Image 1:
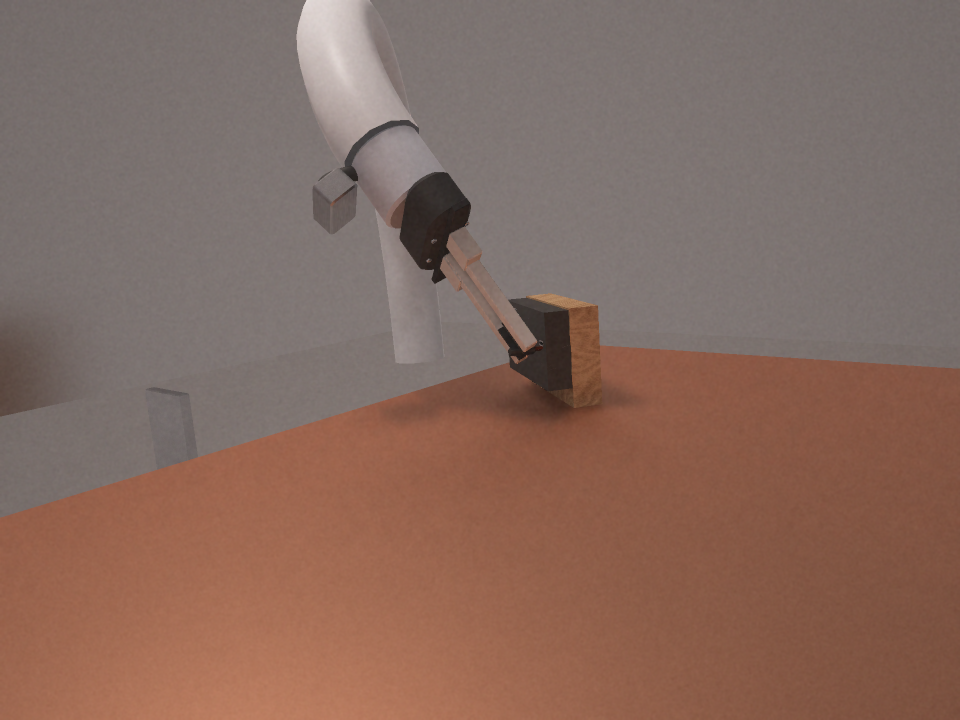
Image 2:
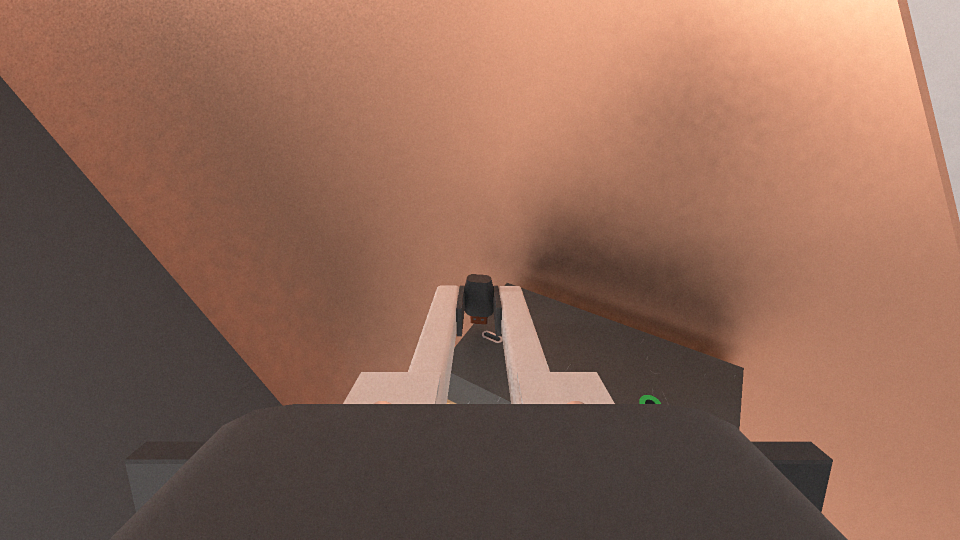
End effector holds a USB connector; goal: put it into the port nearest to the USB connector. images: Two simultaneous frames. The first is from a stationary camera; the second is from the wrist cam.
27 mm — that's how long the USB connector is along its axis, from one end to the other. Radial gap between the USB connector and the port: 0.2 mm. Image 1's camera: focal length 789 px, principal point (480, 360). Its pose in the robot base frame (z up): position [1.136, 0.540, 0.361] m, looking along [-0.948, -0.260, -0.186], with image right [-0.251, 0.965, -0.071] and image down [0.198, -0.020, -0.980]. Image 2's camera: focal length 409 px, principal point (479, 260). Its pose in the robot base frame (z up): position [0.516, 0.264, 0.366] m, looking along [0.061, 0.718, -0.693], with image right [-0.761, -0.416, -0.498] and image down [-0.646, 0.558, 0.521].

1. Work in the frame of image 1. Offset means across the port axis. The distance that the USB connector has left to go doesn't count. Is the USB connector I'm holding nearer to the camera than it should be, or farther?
It's nearer than it should be.
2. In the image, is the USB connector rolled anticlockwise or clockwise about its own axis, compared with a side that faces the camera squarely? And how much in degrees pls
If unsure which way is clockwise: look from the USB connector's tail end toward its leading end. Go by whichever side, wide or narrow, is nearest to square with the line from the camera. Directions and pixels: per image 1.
Can't tell exactly from this view: probably between 28° clockwise and 18° anticlockwise. A closer look or another angle would help.
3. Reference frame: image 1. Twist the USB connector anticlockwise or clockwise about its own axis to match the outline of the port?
clockwise
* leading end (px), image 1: (541, 348)
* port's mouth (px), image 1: (541, 343)
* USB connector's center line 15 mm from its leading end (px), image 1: (524, 350)
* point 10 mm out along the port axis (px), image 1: (529, 344)
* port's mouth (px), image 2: (492, 336)
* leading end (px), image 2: (478, 322)
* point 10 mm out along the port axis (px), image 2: (492, 321)
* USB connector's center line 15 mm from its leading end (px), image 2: (479, 299)
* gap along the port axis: 3 mm
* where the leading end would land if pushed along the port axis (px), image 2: (478, 326)
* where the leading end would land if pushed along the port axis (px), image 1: (544, 347)
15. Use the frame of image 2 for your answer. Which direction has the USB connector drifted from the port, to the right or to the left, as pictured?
It has drifted to the left.
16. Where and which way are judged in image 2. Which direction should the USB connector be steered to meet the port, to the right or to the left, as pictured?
It should be steered to the right.
